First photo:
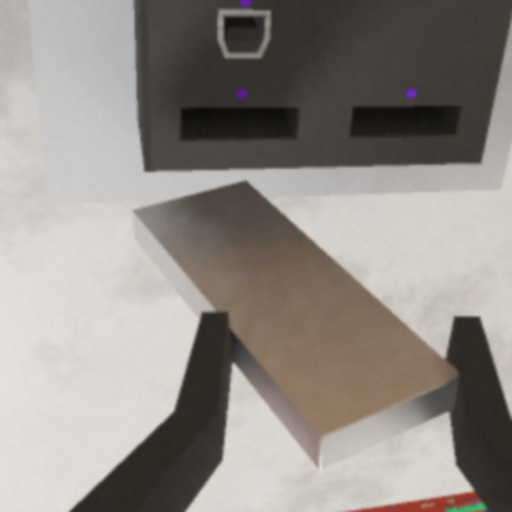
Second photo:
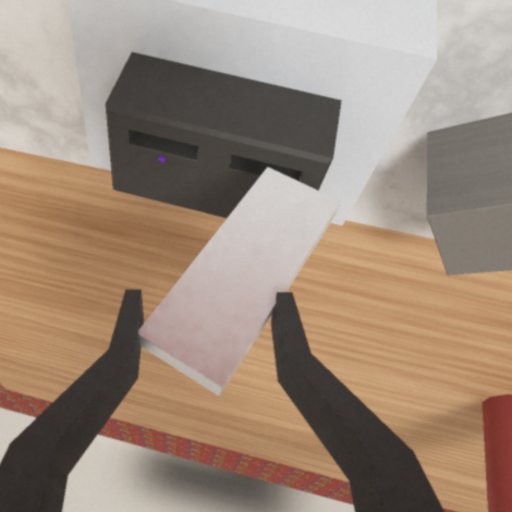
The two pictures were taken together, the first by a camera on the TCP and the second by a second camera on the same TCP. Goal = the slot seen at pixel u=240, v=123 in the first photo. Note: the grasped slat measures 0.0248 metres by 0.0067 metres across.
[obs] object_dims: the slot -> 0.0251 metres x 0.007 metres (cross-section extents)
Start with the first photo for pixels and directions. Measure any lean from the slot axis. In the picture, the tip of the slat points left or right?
left
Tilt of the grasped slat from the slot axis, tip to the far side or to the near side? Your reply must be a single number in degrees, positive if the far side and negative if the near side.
-6
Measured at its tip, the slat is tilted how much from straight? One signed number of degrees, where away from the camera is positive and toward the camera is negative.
-6°
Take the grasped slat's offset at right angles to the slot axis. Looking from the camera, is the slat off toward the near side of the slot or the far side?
Far side
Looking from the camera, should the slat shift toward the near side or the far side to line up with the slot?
Near side
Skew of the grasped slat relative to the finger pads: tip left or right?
Left
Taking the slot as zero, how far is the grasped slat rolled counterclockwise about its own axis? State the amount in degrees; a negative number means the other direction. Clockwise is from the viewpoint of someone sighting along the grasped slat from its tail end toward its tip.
4
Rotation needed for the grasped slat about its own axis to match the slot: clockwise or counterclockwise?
Clockwise
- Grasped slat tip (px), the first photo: (191, 208)
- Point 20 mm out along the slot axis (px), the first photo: (256, 164)
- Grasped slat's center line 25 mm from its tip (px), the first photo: (250, 270)
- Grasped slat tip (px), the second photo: (301, 190)
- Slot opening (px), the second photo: (265, 170)
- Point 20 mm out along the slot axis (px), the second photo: (254, 215)
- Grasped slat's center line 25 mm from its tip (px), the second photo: (262, 245)
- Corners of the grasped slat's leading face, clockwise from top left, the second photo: (268, 166), (341, 201), (335, 215), (264, 181)
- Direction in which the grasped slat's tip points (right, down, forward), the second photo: [0.55, -0.69, 0.47]
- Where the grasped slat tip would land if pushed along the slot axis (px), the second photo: (307, 155)
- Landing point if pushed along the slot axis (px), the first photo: (183, 174)
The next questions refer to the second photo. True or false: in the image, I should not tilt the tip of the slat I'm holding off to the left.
False
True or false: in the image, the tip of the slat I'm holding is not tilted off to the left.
True
